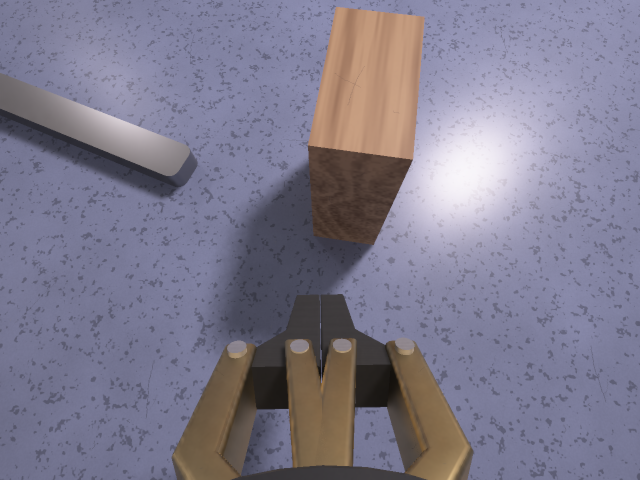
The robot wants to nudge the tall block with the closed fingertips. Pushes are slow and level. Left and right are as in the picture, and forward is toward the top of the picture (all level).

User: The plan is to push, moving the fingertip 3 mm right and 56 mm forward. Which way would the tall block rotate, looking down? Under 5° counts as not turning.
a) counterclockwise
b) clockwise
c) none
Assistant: b

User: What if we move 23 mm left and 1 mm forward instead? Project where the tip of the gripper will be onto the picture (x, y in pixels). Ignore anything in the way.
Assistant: [252, 310]

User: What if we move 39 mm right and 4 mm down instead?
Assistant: [435, 313]
